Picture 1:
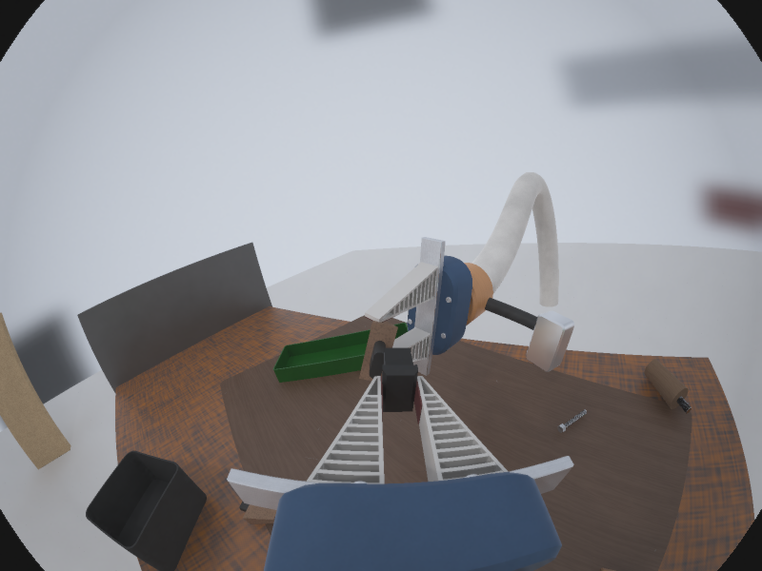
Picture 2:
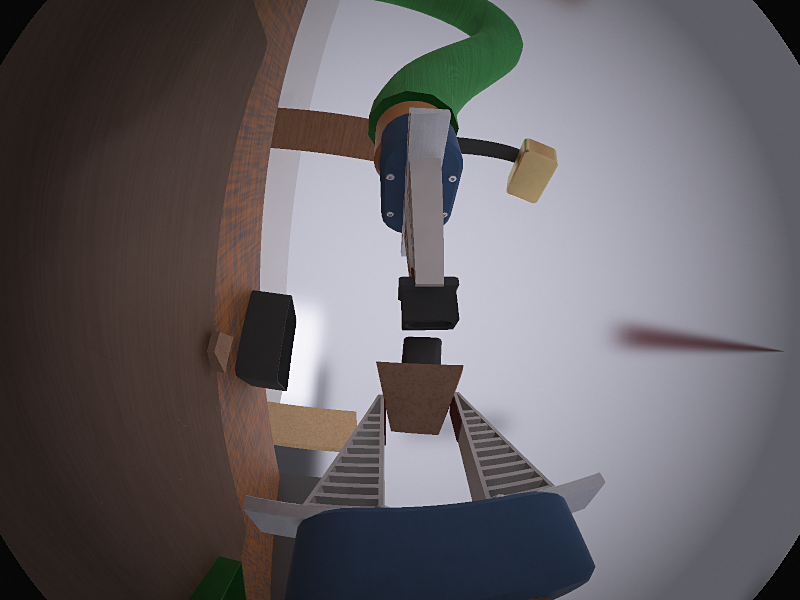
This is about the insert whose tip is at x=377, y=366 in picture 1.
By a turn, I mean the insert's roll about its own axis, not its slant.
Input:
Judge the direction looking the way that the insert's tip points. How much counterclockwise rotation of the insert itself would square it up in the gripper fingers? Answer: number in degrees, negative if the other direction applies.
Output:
-11
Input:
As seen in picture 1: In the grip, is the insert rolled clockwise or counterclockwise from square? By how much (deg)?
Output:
11 degrees clockwise
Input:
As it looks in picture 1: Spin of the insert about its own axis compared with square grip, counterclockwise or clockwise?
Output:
clockwise
